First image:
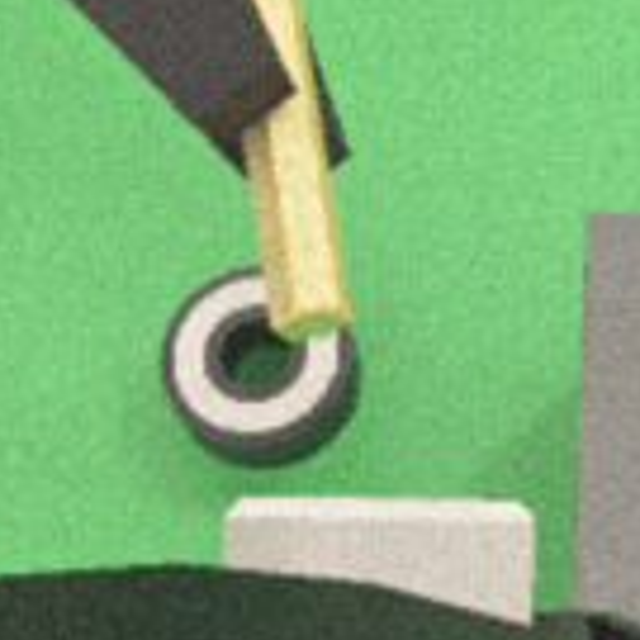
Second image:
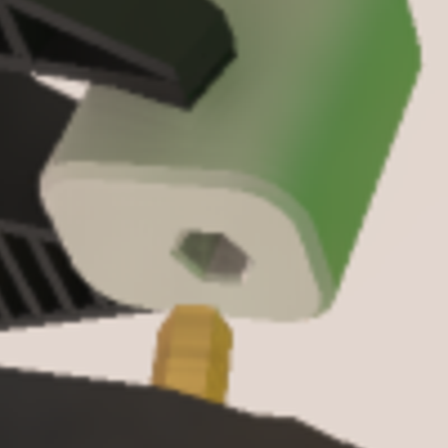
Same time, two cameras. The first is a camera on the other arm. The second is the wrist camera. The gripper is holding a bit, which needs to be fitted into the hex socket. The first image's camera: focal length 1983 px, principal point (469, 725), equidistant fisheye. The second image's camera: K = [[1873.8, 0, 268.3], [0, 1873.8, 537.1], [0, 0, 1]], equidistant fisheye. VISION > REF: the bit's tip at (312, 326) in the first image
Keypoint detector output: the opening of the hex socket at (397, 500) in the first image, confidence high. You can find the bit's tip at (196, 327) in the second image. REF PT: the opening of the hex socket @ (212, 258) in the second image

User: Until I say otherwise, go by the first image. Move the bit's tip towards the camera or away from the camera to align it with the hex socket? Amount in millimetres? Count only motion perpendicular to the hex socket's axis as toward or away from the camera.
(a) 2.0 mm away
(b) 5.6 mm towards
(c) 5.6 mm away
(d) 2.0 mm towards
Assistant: b
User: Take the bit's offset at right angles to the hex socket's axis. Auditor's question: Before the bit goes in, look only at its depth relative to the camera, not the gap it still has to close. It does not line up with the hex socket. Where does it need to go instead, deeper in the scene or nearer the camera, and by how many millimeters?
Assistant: Nearer the camera, 5.6 mm
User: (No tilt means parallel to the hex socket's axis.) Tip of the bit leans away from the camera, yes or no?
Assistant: No
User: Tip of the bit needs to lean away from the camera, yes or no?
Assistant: Yes
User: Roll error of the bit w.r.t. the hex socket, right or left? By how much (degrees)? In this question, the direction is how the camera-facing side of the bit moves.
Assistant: 13° left
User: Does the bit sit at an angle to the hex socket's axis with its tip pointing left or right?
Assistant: Right
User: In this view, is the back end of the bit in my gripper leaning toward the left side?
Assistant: Yes
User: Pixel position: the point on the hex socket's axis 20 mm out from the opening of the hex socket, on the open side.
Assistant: (403, 214)
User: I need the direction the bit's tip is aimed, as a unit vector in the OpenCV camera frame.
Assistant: [0.17, 0.97, -0.20]
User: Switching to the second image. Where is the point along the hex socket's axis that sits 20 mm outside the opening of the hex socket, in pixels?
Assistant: (133, 444)
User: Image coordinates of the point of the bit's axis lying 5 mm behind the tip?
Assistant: (191, 368)
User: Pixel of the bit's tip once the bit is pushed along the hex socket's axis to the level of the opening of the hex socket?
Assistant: (245, 211)
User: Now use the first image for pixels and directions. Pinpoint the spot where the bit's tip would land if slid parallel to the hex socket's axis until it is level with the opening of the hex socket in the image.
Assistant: (309, 498)
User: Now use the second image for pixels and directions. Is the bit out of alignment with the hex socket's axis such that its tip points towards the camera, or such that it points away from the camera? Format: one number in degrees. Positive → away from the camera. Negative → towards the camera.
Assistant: 19
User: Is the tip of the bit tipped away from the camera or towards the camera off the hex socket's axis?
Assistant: Away
